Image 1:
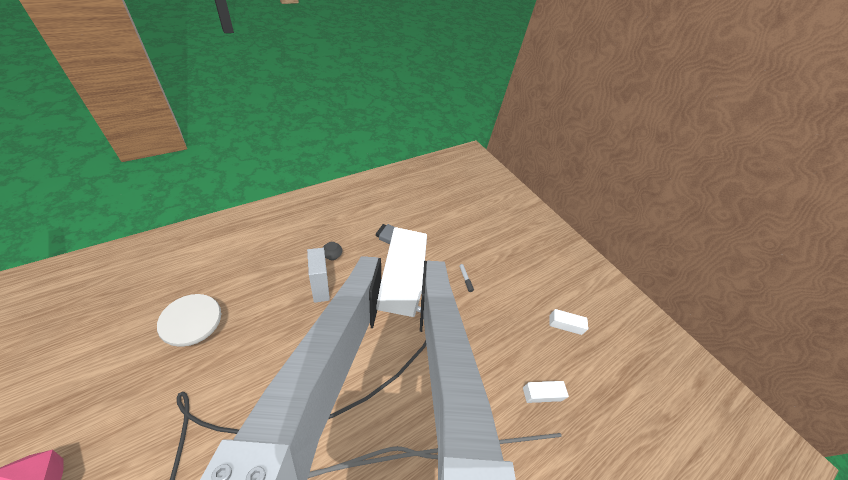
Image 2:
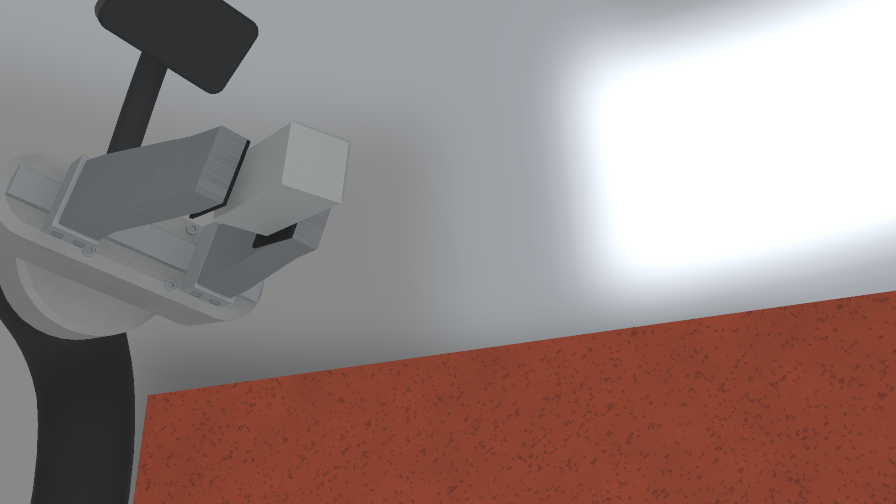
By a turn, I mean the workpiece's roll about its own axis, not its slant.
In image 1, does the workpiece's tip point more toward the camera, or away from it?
away

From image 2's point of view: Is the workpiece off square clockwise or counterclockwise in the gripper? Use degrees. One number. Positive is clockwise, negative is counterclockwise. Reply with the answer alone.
-10

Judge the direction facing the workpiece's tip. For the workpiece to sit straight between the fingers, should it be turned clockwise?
yes

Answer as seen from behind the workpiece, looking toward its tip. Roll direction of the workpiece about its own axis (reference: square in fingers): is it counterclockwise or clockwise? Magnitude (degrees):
clockwise, 10°
